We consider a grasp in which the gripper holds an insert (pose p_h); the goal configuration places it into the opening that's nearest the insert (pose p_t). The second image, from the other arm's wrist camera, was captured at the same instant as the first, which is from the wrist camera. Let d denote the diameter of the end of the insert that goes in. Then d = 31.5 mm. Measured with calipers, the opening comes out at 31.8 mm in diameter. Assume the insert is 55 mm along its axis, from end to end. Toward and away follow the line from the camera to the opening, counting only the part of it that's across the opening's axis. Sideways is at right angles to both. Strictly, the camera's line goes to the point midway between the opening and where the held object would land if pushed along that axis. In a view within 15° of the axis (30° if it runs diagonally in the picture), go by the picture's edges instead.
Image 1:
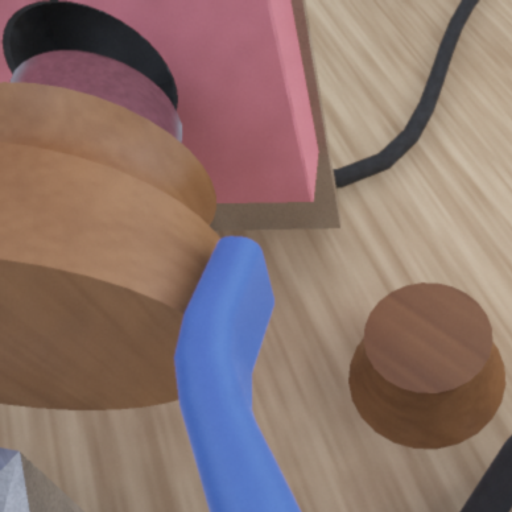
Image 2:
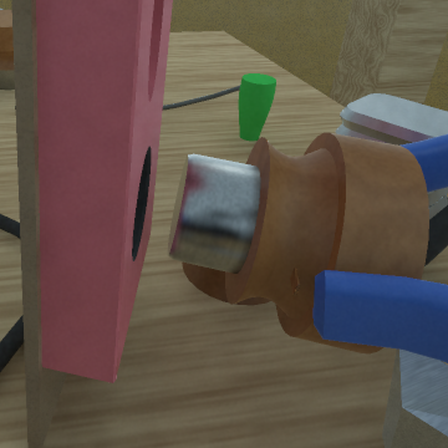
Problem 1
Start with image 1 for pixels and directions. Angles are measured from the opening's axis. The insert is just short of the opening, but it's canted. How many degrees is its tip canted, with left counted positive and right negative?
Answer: +5°

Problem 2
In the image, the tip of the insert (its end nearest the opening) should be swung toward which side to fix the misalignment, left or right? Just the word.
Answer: right

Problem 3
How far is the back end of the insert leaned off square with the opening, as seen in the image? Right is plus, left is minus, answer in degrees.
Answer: 5°

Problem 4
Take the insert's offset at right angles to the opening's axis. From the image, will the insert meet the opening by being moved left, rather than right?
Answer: Yes

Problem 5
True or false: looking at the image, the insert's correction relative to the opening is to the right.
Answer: False

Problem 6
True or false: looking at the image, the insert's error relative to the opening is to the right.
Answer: True

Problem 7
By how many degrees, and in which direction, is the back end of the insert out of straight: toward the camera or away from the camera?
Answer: 3°, away from the camera

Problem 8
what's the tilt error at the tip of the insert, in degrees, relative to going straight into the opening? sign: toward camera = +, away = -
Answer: +3°
